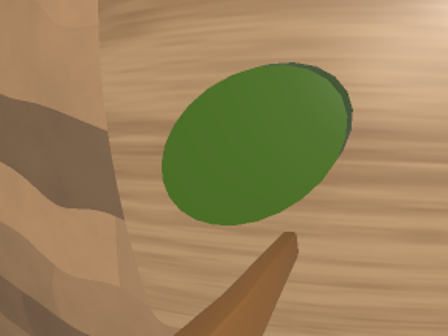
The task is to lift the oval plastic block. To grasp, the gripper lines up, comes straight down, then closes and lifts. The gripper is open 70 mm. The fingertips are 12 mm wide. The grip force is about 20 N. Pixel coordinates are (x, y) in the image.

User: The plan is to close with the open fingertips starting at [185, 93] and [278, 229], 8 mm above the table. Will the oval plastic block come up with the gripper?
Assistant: Yes.
